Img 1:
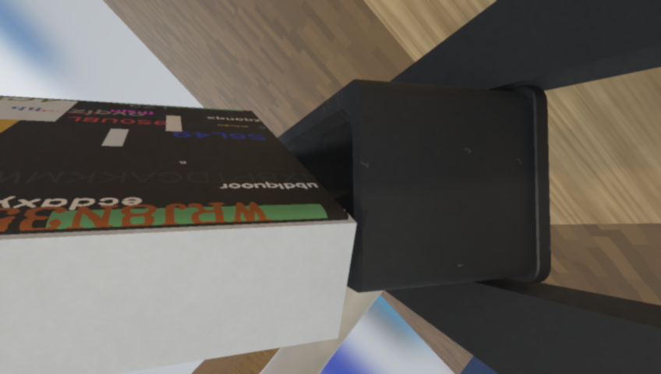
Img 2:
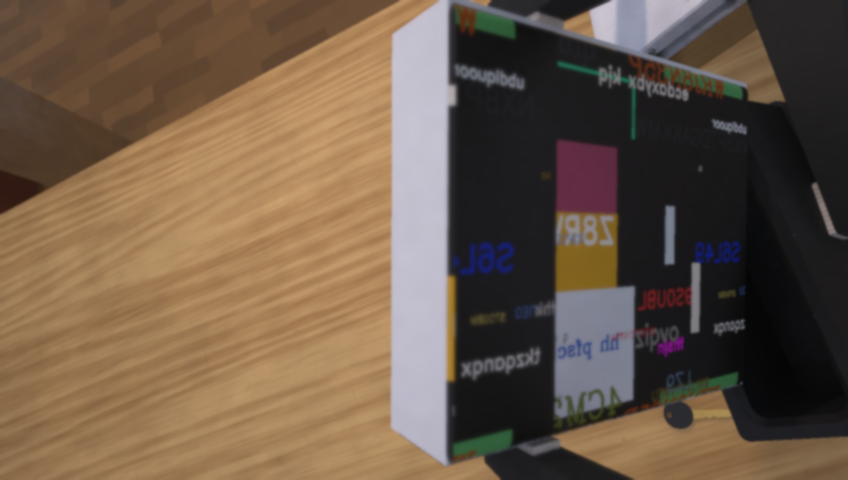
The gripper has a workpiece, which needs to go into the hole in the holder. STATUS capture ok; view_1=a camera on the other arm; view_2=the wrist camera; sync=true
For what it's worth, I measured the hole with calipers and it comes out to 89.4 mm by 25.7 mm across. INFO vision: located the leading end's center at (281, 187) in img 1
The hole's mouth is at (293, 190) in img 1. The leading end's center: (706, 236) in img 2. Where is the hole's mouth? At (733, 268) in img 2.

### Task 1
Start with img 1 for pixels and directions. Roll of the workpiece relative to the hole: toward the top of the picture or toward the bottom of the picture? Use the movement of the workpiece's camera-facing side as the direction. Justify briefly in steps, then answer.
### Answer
Across its leading end, its midline runs from (278, 225) to (284, 146)
Matched to the hole, that would run from (282, 229) to (280, 144)
So it's rolled about 22° toward the bottom of the picture
=> down

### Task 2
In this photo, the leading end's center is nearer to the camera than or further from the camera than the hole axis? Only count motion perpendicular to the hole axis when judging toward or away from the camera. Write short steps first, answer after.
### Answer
Img 1: leading end at (281, 187), hole at (293, 190)
Img 2: leading end at (706, 236), hole at (733, 268)
Let g be the gap along the axis, d the offset away from img 1's camera, and s the offset downward in img 1
s ≈ -0.8 mm
In img 1 it looks 3.2 mm out along the axis: 0.97 g + 0.22 d = 3.2
In img 2 it looks -10.9 mm across the axis (down is positive): 0.99 d - 0.14 s = -10.9
Solving: g = 5.8 mm, d = -11.1 mm
=> nearer

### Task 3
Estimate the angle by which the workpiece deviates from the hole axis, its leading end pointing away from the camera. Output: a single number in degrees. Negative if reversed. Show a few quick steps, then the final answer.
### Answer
Leading end at (281, 187)
50 mm back along its center line: (49, 189)
If it were straight, that would be at (54, 189)
The difference has a component of 4.9 px nearer to the camera
At about 1.64 px/mm, that's 4.9 / 1.64 = 3.0 mm
Its rear end leans asin(3.0 / 50) = 3° that way, so its leading end points further from the camera
=> 3
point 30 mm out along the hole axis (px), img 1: (182, 191)
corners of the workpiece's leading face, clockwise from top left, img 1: (253, 112), (355, 221), (336, 336), (249, 172)
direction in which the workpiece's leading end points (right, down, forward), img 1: [0.93, -0.01, 0.37]
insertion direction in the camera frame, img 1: [0.95, -0.01, 0.31]
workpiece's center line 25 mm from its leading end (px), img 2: (656, 236)
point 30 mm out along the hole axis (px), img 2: (676, 277)
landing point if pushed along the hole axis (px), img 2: (716, 235)
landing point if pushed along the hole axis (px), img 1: (303, 187)

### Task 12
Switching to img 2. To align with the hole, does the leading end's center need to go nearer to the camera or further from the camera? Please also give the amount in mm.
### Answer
3.1 mm nearer

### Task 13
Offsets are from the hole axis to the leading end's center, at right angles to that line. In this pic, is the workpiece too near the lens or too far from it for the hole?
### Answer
Too far
